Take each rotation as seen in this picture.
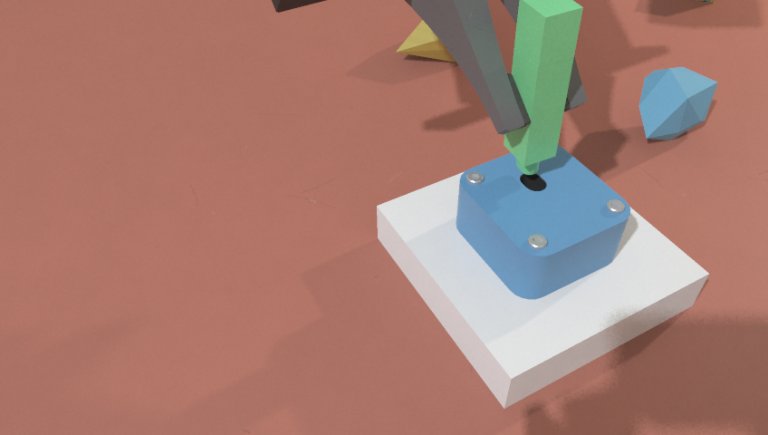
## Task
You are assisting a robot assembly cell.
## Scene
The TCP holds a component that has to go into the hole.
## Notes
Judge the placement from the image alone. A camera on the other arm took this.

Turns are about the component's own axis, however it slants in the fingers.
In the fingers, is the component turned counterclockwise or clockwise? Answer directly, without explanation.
clockwise
